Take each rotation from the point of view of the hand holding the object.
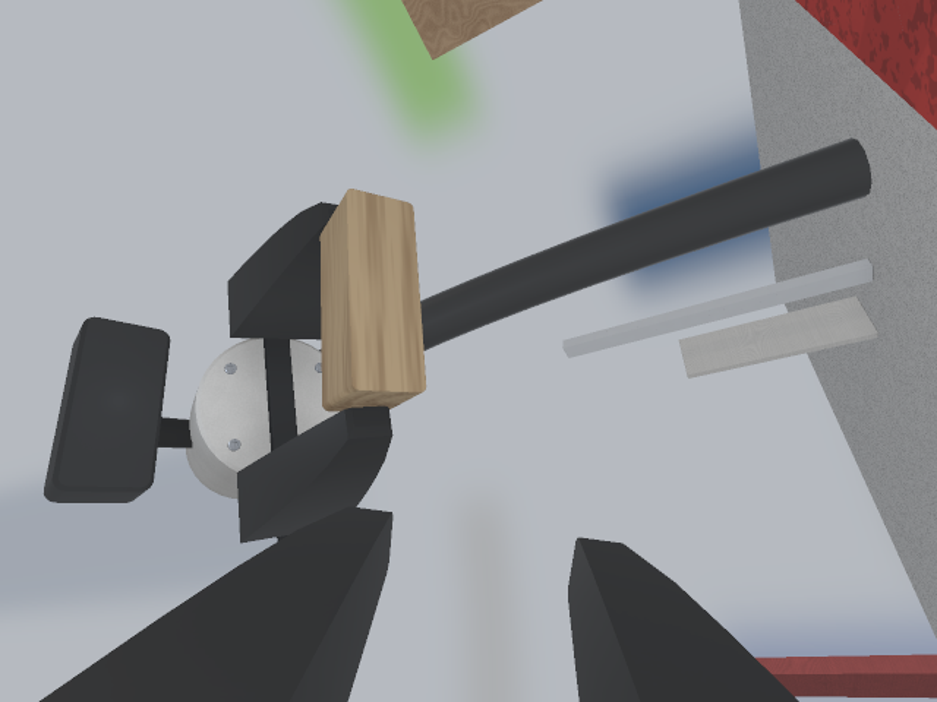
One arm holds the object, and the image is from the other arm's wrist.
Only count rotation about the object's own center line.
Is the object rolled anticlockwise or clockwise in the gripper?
anticlockwise
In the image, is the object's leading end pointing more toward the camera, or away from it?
toward
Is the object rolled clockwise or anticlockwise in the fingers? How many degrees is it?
4° anticlockwise
